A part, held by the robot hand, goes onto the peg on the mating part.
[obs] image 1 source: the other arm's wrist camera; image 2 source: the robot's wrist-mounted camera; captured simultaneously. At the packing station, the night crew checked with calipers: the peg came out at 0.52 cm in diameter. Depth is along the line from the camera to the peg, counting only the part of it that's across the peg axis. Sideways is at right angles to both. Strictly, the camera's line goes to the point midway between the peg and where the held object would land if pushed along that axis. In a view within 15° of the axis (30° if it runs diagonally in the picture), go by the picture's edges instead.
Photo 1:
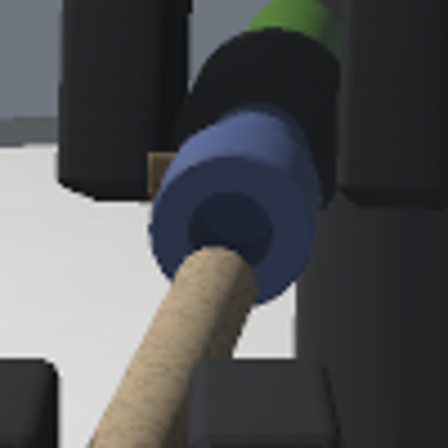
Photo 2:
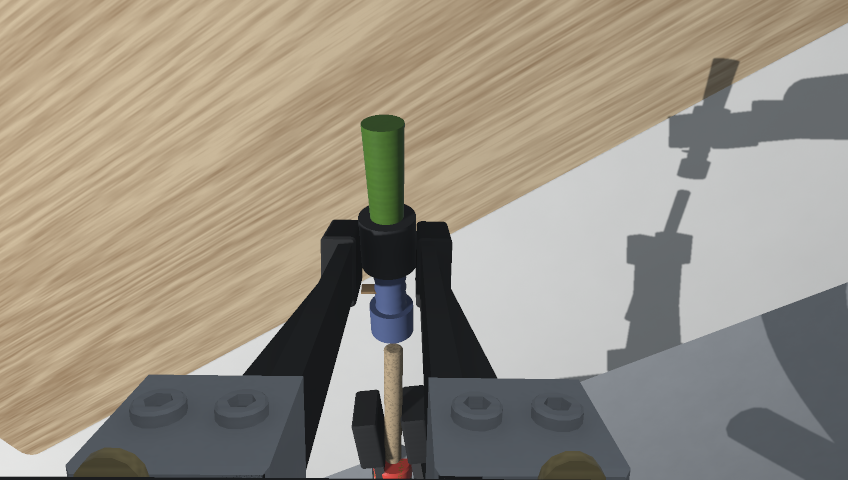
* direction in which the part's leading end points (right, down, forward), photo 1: [-0.11, 0.35, -0.93]
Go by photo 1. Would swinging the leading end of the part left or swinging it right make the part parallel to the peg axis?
left
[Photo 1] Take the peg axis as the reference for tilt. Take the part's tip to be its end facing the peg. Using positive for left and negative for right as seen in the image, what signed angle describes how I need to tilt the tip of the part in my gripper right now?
2°
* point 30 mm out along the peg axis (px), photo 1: (273, 164)
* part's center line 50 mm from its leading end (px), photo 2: (384, 154)
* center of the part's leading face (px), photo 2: (392, 329)
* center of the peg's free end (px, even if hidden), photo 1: (217, 284)
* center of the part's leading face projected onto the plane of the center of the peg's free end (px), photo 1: (213, 267)
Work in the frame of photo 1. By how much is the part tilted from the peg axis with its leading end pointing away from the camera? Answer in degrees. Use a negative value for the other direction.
-1
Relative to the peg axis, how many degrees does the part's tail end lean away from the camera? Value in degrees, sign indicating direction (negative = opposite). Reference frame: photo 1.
1
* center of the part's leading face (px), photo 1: (230, 232)
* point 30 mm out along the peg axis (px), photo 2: (393, 257)
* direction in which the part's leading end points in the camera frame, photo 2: [0.00, 0.83, 0.56]
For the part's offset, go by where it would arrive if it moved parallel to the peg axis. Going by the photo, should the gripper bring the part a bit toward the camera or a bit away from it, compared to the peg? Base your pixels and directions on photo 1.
A bit away from the camera, 0.9 mm.
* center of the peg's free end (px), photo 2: (393, 348)
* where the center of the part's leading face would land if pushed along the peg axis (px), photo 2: (392, 351)
